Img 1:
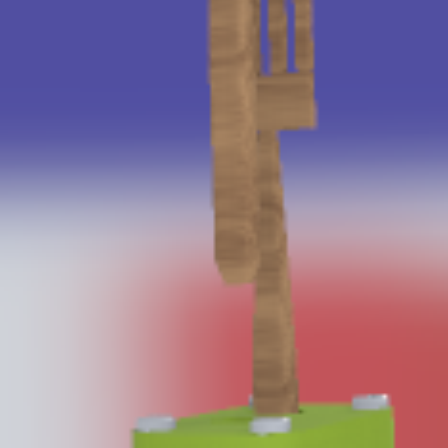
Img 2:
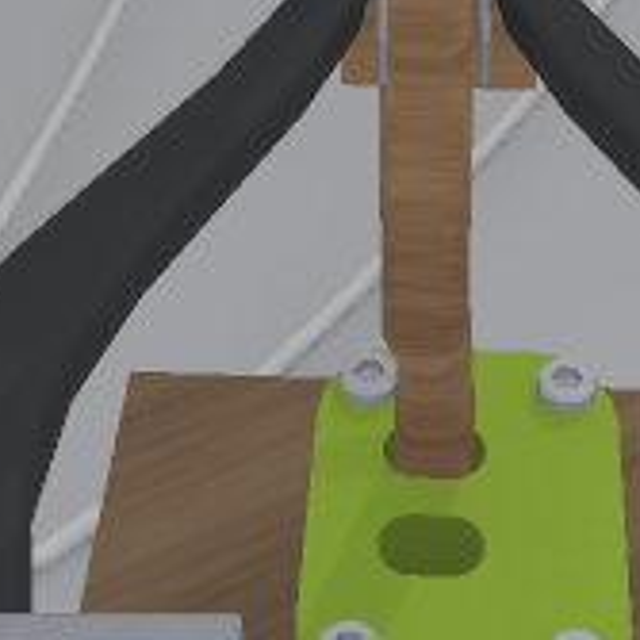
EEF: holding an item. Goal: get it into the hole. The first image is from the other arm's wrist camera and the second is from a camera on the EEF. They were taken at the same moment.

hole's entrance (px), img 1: [239, 420]
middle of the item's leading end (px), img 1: [238, 284]
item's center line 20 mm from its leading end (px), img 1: [235, 169]
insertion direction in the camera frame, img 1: [0.03, 1.00, 0.00]
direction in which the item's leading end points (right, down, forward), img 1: [0.03, 1.00, 0.00]
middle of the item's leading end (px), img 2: [424, 361]
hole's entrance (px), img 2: [431, 545]
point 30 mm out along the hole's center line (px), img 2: [433, 333]
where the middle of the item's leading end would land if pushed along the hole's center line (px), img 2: [422, 523]
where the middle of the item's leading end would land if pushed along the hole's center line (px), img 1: [242, 418]
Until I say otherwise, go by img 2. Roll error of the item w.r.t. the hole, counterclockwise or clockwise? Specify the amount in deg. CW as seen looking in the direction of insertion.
clockwise, 2°
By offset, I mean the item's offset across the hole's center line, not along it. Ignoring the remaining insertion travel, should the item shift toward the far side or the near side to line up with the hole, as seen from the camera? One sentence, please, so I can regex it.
It should shift toward the near side.
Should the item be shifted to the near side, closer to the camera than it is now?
Yes
